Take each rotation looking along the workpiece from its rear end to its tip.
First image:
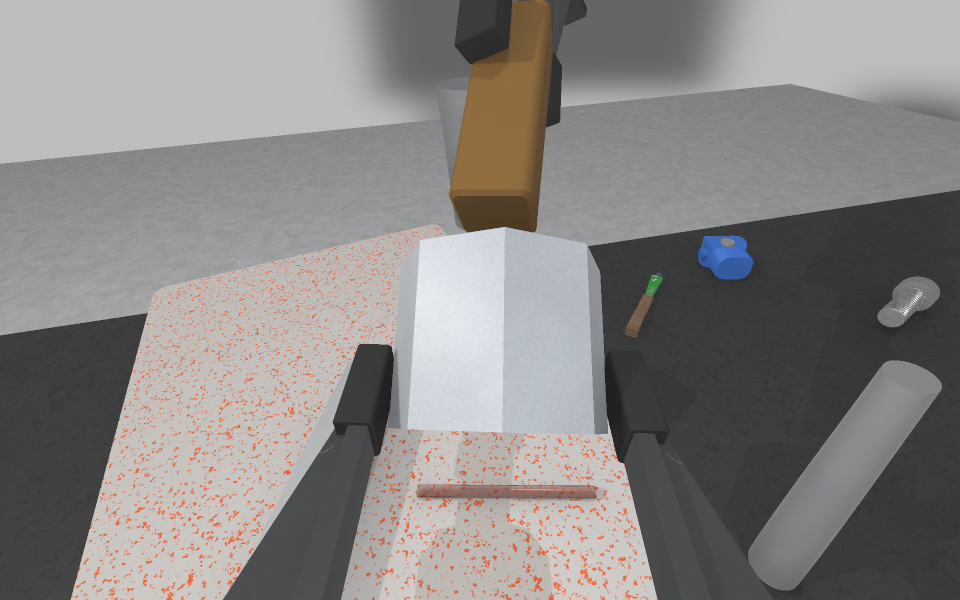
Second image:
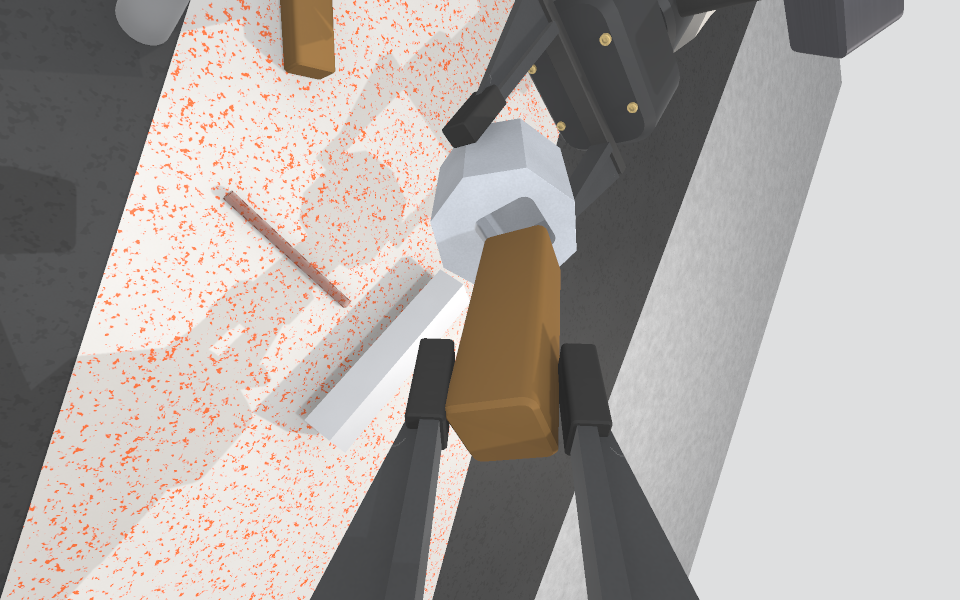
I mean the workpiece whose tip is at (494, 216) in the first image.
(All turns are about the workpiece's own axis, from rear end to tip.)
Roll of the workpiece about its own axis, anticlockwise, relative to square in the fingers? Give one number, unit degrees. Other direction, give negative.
22

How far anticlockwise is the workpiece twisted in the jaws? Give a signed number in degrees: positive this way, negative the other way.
22
